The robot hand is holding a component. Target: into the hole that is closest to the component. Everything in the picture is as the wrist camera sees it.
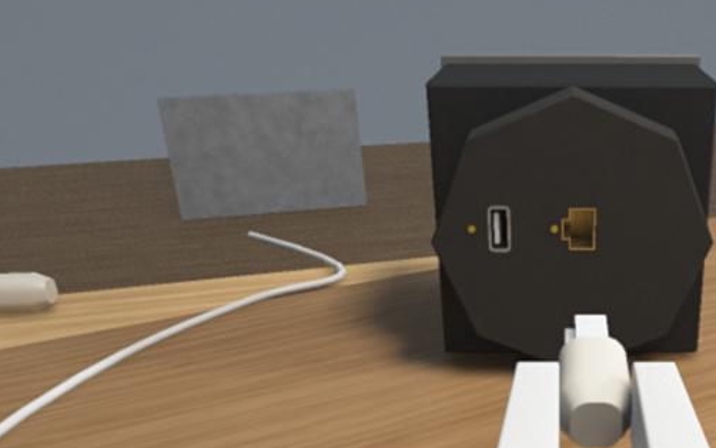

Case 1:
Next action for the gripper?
It's lined up and straight, so push it straight in.
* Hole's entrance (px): [581, 229]
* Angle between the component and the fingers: 0°
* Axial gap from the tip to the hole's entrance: 87.5 mm
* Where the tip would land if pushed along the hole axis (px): [581, 228]
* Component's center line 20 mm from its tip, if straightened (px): [593, 377]
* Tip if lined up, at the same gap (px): [590, 339]
